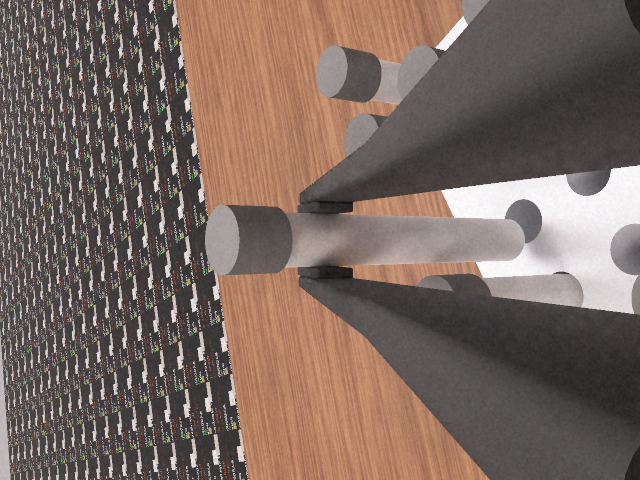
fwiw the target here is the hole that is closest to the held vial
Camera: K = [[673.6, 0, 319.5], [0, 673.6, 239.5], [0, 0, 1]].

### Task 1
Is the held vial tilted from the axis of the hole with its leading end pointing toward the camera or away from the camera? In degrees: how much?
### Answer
0 deg
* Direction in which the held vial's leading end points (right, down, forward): [0.80, 0.00, 0.60]
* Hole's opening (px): (522,221)
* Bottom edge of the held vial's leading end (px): (508,258)
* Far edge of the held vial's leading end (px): (493,239)
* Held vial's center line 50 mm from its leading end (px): (368,239)
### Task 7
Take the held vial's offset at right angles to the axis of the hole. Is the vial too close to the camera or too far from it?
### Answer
Too close
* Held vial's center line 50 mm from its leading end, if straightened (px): (368,239)
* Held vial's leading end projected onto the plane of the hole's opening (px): (527,239)
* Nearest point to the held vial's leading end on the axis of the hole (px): (504,221)
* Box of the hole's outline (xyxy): [504, 199, 542, 243]
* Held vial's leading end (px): (509,239)
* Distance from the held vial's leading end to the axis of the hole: 5.4 mm
